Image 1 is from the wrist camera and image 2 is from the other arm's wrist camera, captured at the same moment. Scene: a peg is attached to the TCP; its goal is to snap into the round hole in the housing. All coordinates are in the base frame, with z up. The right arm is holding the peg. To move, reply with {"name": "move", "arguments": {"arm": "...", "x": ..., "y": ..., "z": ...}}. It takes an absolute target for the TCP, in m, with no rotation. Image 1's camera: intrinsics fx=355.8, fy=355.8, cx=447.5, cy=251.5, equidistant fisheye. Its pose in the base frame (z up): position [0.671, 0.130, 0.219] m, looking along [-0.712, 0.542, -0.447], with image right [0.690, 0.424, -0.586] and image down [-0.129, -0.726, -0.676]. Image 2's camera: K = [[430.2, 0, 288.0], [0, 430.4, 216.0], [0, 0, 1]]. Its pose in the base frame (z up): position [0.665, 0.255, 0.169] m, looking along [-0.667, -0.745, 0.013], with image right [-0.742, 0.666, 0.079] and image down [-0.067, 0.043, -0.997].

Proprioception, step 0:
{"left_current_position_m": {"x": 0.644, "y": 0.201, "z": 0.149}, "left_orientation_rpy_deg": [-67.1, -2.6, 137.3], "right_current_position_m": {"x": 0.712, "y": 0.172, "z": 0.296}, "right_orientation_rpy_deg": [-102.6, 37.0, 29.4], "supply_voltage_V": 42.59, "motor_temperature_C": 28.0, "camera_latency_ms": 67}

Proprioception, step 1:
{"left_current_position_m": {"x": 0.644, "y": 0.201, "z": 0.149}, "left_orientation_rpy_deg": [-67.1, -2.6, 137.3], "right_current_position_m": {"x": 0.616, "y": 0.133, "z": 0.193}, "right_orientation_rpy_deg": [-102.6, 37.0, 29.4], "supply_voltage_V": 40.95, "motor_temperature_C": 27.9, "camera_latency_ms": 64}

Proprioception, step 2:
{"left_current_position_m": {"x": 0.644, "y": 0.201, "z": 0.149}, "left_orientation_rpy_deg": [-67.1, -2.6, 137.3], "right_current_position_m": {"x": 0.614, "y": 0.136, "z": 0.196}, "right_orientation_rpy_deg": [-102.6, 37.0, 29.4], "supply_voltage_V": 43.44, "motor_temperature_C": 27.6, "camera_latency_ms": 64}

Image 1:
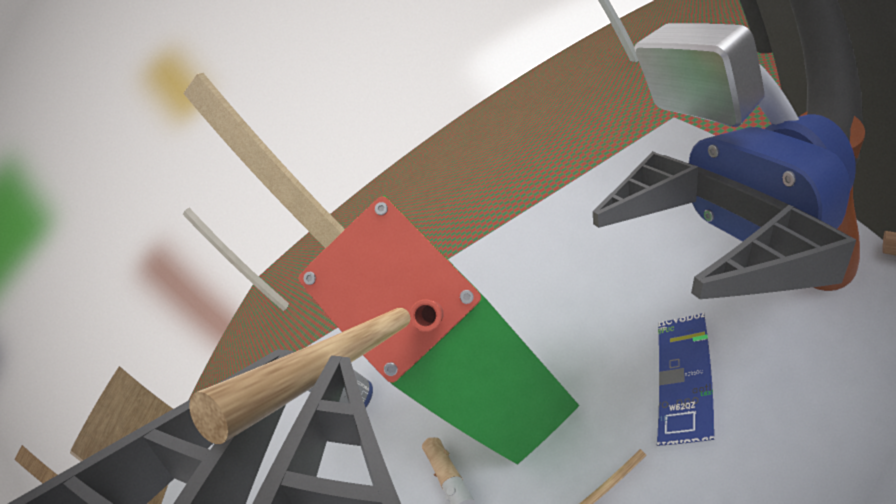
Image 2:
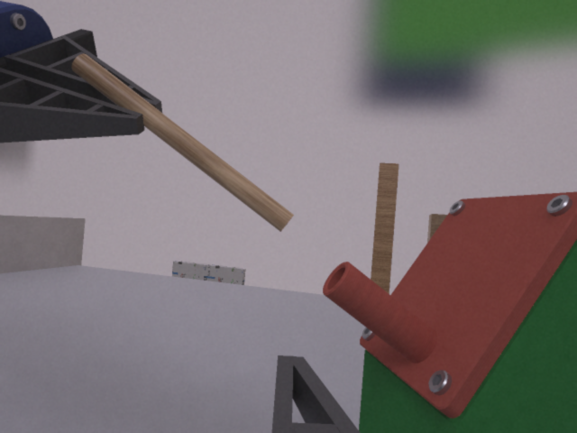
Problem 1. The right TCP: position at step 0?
{"x": 0.712, "y": 0.172, "z": 0.296}

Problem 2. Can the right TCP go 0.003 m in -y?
{"name": "move", "arguments": {"arm": "right", "x": 0.614, "y": 0.133, "z": 0.196}}
